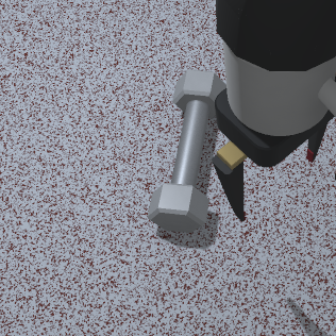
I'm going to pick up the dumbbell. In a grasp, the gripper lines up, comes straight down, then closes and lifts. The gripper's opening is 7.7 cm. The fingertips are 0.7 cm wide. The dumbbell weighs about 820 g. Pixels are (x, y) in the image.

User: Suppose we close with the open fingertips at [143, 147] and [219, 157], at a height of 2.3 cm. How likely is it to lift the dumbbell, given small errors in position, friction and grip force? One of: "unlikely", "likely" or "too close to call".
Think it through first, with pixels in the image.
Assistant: Way in: clear.
The fingers overlap it by 1.3 cm from their tips.
Width at the pads: 2.4 cm
Once gripped, the pads press on it head-on.
Weight: about 820 g
Center of mass: [190, 148], 0.5 cm horizontally from the middle of where it's gripped
The pads can hold that.
Answer: likely
